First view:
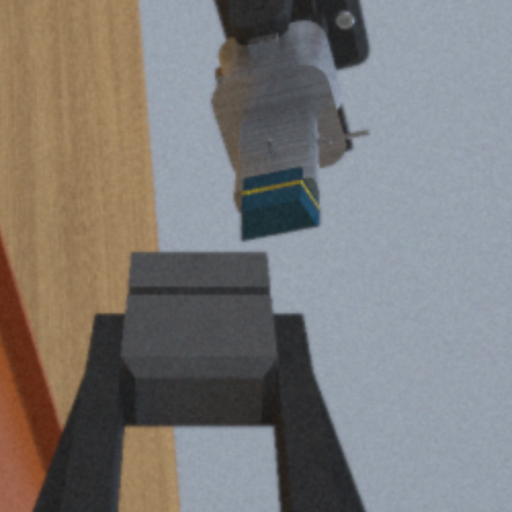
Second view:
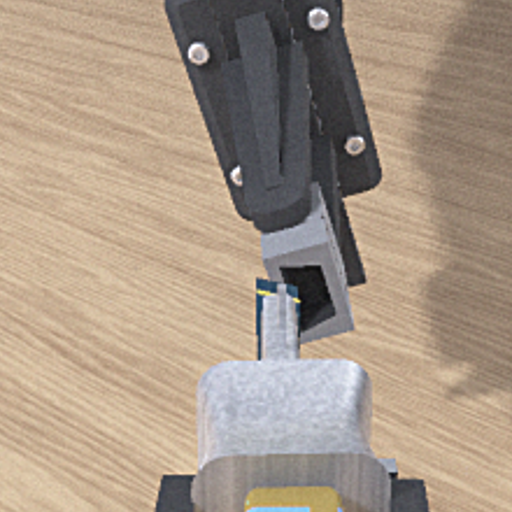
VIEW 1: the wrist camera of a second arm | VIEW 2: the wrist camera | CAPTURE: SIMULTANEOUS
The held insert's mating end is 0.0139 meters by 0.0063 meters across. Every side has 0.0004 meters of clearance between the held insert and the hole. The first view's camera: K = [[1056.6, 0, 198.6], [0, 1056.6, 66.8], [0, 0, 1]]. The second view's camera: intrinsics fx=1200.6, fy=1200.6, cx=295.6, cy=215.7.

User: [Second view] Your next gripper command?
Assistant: Tilt the held insert's back end 5° to the far side, pivoting on its tip. Twist it 17° counterclockwise, as seen from its back end. Move the held insert 6 mm right and 12 mm to the far side. Then guide it straight in.
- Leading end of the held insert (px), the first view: (275, 220)
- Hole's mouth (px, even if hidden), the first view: (199, 284)
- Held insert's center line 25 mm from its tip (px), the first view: (278, 143)
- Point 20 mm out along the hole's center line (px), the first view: (199, 209)
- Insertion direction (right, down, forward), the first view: [0.00, 0.44, -0.90]
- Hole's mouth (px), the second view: (309, 295)
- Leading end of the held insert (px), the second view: (276, 314)
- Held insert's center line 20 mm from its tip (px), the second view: (281, 383)
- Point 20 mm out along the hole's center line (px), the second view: (318, 363)
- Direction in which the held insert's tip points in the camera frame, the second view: [-0.05, -0.42, 0.90]
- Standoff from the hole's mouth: 22 mm
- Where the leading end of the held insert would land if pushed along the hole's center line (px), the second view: (270, 242)
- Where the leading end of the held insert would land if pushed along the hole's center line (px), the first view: (285, 303)
